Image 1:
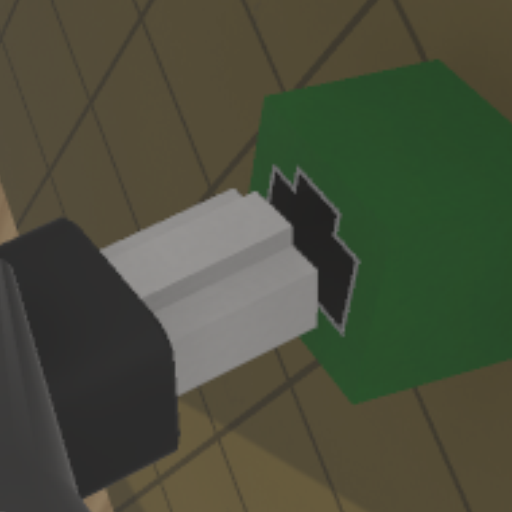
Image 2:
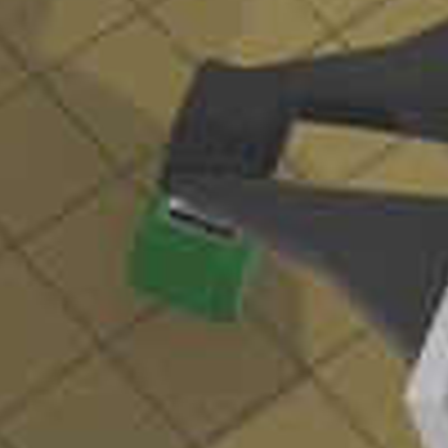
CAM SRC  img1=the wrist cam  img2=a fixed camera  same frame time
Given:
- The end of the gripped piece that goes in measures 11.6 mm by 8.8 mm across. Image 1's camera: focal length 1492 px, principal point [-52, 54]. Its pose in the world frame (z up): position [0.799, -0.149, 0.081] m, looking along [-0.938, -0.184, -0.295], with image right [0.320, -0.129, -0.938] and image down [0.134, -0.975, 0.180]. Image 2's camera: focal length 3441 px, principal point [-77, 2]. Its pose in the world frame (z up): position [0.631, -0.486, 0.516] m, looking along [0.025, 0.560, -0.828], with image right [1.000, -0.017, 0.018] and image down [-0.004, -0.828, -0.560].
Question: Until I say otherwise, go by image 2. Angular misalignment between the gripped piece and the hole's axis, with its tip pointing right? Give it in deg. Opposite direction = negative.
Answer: -3
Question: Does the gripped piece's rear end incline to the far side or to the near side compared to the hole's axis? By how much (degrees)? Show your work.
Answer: Tip at [207, 202]
30 mm back along its center line: [228, 139]
If it were straight, that would be at [223, 106]
The difference has a component of 29.4 px to the near side
At about 5.27 px/mm, that's 29.4 / 5.27 = 5.6 mm
Its rear end leans asin(5.6 / 30) = 11° that way, so its tip points to the far side
=> 11° to the near side
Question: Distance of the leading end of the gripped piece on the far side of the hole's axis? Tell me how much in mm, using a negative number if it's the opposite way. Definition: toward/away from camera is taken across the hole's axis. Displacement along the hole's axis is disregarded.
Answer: 0.0
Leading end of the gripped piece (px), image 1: [276, 254]
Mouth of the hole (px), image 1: [307, 247]
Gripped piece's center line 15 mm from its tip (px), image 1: [122, 329]
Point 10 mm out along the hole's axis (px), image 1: [202, 274]
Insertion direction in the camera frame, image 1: [0.94, -0.18, 0.29]
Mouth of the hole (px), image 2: [206, 211]
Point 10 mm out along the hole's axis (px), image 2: [211, 180]
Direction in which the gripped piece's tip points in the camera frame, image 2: [-0.04, 0.39, 0.92]
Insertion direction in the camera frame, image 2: [-0.02, 0.56, 0.83]
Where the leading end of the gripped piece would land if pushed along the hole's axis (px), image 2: [205, 211]
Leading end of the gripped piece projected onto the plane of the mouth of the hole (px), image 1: [306, 247]
